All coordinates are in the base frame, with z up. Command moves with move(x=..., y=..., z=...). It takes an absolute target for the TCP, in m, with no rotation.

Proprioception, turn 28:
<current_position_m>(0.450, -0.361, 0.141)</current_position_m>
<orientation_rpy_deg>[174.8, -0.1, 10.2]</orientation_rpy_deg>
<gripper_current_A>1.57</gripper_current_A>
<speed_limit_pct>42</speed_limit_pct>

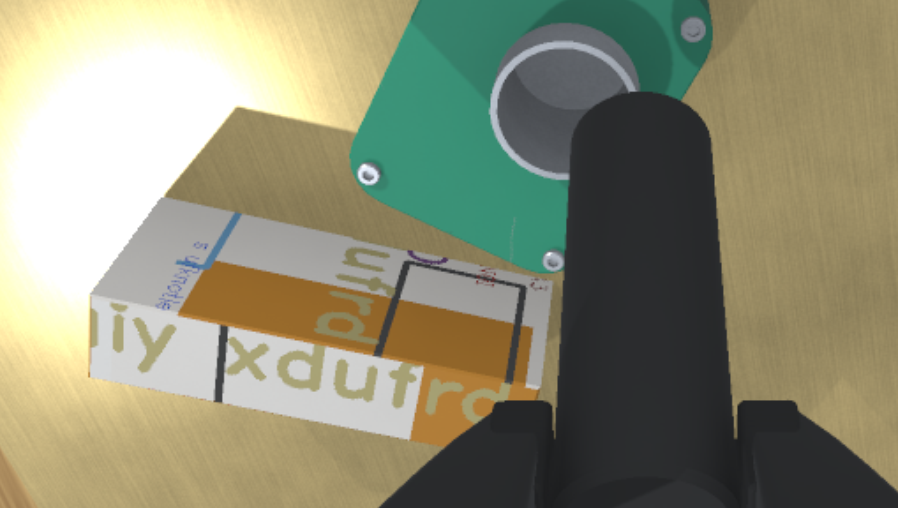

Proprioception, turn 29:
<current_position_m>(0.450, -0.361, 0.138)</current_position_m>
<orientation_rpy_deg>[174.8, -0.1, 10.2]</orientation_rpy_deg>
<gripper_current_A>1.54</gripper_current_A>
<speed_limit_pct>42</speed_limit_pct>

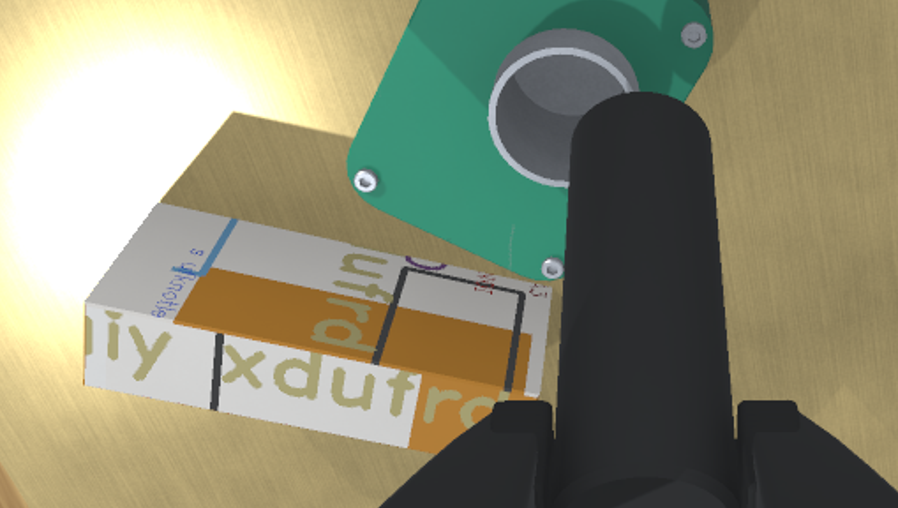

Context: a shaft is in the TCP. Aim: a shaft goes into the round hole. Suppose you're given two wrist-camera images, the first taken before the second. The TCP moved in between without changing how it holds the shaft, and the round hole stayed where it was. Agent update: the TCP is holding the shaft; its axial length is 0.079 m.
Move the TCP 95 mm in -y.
move(x=0.450, y=-0.456, z=0.138)

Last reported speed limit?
42%

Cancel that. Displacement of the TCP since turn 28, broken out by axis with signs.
(0.000, 0.000, -0.003)
